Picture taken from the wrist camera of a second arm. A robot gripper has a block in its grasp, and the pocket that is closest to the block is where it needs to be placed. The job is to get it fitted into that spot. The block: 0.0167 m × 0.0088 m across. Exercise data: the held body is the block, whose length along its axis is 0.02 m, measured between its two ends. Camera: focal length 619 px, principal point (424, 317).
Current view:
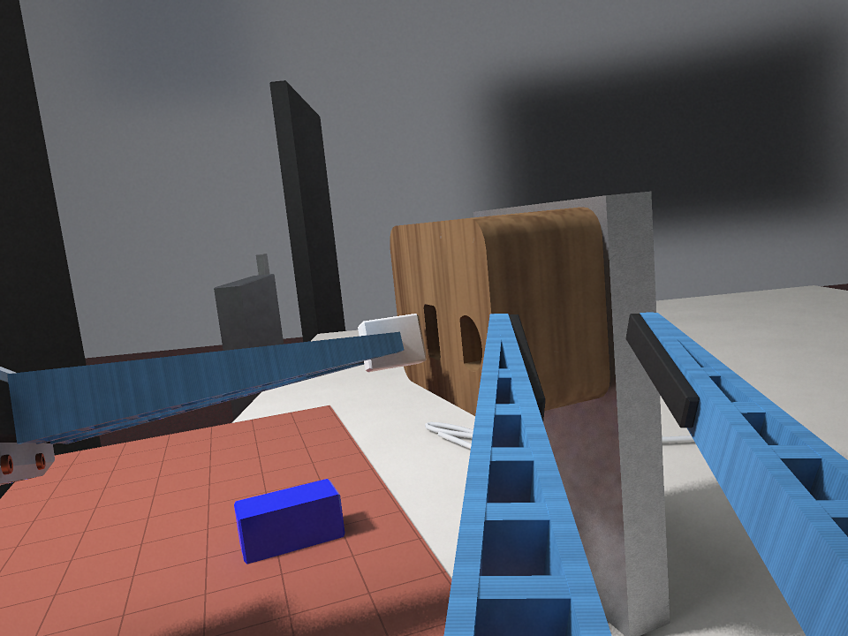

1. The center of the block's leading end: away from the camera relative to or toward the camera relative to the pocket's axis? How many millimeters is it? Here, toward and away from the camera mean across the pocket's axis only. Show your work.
Leading end at (419, 338), pocket at (432, 332)
Gap along the axis ≈ 4.1 mm
Pushed straight in, it lands at (430, 336)
Its miss has a component of 2.0 px away from the camera
Scale that way ≈ 1.05 px/mm
Offset = 2.0 / 1.05 = 1.9 mm
Answer: away, 1.9 mm

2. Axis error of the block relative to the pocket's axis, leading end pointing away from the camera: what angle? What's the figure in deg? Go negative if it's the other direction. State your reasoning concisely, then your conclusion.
Leading end at (419, 338)
10 mm back along its center line: (392, 342)
If it were straight, that would be at (392, 343)
The difference has a component of 0.5 px away from the camera
At about 0.9 px/mm, that's 0.5 / 0.9 = 0.6 mm
Its rear end leans asin(0.6 / 10) = 3° that way, so its leading end points toward the camera
Answer: -3

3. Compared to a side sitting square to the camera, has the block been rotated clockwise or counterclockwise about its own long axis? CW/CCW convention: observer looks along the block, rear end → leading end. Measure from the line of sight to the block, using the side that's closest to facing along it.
counterclockwise

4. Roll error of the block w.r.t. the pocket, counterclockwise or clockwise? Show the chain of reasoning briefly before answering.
Across its leading end, its midline runs from (415, 317) to (424, 359)
Matched to the pocket, that would run from (417, 317) to (422, 359)
So it's rolled about 17° counterclockwise
Answer: counterclockwise

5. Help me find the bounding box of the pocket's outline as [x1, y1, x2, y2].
[423, 303, 441, 361]

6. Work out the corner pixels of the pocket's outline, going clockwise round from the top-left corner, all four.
(423, 303), (435, 306), (441, 361), (428, 356)

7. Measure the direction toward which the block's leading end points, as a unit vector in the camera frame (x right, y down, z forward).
[0.94, -0.14, 0.30]
